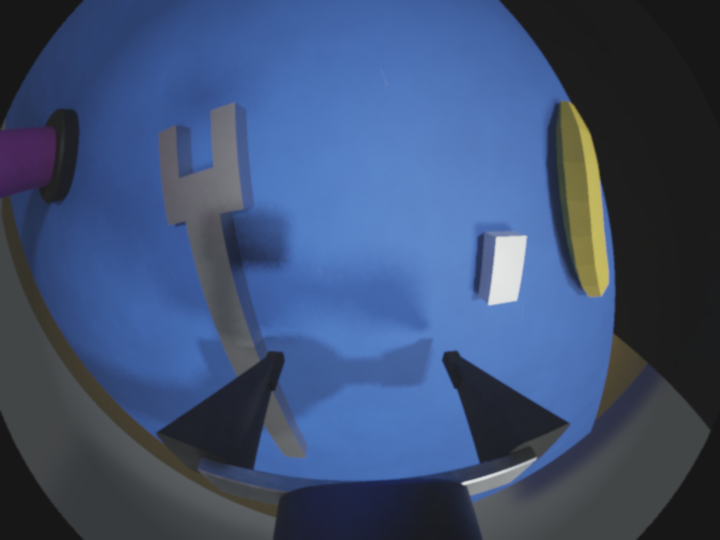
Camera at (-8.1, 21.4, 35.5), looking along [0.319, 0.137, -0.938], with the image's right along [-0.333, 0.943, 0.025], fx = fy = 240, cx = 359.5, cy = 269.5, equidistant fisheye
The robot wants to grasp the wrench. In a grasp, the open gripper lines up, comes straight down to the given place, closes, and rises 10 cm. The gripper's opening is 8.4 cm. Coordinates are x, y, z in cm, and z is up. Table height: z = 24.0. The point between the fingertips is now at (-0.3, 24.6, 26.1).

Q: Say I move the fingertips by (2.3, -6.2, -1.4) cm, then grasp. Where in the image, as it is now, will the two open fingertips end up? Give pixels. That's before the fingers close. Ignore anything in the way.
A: (197, 334) and (321, 345)

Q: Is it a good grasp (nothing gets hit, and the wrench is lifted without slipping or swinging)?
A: Yes

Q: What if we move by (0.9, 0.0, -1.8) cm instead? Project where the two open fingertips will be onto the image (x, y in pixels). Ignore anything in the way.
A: (289, 347) and (426, 347)

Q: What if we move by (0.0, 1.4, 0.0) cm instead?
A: (310, 364) and (462, 359)
